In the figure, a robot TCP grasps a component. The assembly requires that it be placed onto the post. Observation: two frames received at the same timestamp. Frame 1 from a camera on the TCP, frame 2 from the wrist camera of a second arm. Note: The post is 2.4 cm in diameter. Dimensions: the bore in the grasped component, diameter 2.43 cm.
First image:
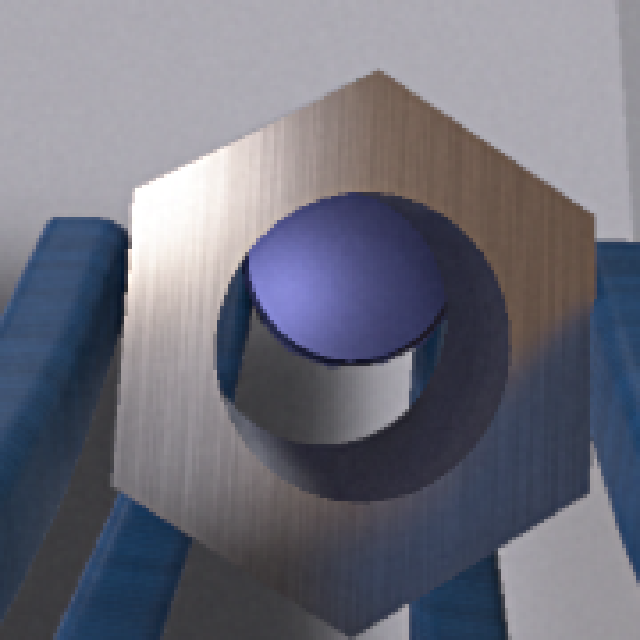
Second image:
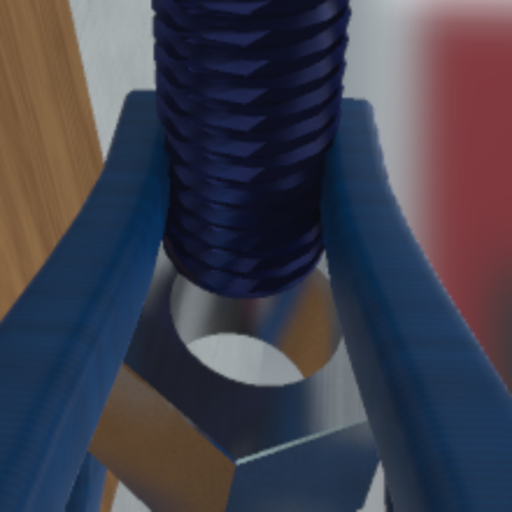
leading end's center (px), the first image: (325, 314)
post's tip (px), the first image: (352, 251)
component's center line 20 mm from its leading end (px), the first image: (365, 343)
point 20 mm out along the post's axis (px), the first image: (365, 243)
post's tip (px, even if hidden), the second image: (245, 232)
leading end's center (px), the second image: (257, 305)
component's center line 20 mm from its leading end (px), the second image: (235, 402)
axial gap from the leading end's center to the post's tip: 6.8 mm
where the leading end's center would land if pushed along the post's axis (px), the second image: (259, 271)
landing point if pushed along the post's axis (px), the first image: (323, 313)

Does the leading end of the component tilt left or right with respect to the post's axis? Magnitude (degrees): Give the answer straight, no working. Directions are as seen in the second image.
right, 8 deg

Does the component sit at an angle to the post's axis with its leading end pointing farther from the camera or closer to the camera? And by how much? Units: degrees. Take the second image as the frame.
farther, 5 deg

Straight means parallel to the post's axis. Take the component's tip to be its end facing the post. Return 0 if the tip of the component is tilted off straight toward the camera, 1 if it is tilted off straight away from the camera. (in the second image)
1

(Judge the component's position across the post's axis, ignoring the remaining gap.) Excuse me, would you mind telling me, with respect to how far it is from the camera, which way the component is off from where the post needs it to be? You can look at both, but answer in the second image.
Too near the camera

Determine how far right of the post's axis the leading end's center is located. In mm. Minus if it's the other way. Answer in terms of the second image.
2.1

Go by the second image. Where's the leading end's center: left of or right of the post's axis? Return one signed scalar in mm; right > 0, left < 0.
2.1

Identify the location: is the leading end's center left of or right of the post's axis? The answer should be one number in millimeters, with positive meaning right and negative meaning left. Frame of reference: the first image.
-3.0

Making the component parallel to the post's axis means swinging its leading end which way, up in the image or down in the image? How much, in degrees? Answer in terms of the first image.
down, 6 deg

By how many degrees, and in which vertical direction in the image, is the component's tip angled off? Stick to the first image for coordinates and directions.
6° up
